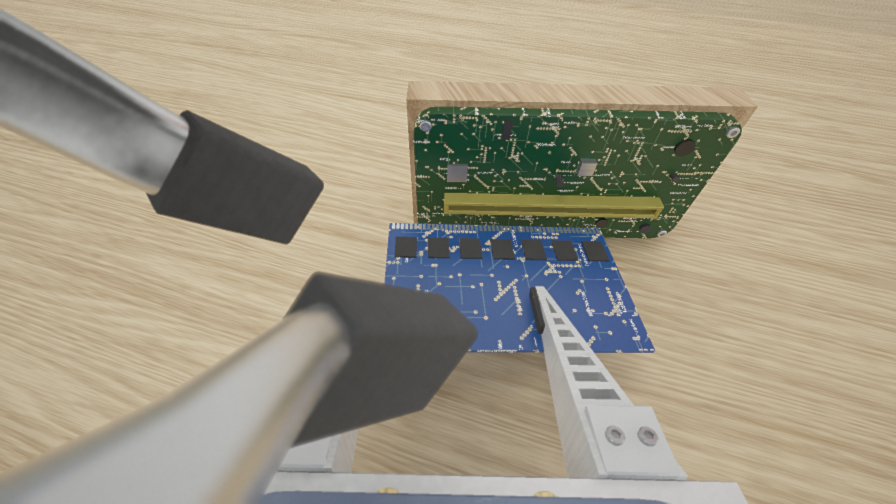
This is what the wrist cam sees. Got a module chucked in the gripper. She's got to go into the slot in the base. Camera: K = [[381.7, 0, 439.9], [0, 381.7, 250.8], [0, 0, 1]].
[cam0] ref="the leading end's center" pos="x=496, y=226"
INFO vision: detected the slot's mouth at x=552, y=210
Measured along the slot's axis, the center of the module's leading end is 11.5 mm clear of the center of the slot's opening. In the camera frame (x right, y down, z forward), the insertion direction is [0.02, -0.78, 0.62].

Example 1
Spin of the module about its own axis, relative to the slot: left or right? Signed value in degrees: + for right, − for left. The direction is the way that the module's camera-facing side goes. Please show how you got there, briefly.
Across its leading end, its midline runs from x=395, y=223 to x=593, y=229
Matched to the slot, that would run from x=395, y=227 to x=595, y=225
So it's rolled about 3° right
Final answer: 3
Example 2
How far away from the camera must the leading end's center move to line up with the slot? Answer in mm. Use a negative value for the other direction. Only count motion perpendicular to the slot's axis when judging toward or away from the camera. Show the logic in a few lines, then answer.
Leading end at x=496, y=226, slot at x=552, y=210
Gap along the axis ≈ 11.5 mm
Pushed straight in, it lands at x=494, y=209
Its miss has a component of 12.1 px toward the camera
Scale that way ≈ 1.42 px/mm
Offset = 12.1 / 1.42 = 8.5 mm
Final answer: 8.5
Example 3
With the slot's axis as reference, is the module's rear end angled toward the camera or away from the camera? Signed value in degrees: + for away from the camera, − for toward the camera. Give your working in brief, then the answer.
If it were straight, the module would be seen about 48° from end-on
It's seen about 44° from end-on
Its rear end leans 48 - 44 = 4° toward the camera, so its leading end points away from the camera
Final answer: -4
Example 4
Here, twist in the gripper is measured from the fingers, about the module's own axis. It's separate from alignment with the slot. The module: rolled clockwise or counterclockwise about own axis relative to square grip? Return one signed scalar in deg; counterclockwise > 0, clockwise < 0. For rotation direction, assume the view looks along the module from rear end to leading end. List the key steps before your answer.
Across its leading end, its midline runs from x=395, y=223 to x=593, y=229
Square in the fingers, that would run from x=395, y=227 to x=595, y=225
So it's rolled about 3° clockwise
Final answer: -3
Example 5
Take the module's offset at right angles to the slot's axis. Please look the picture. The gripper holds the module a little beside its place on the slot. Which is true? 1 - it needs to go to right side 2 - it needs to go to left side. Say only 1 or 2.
1
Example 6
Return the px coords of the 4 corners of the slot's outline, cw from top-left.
x=450, y=206, x=655, y=210, x=652, y=215, x=450, y=211
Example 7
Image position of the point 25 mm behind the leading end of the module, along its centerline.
x=503, y=267
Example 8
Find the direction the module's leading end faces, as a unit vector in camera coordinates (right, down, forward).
[-0.03, -0.73, 0.68]
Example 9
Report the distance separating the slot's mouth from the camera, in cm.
19.5 cm
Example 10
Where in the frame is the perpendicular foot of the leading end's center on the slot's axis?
x=556, y=228
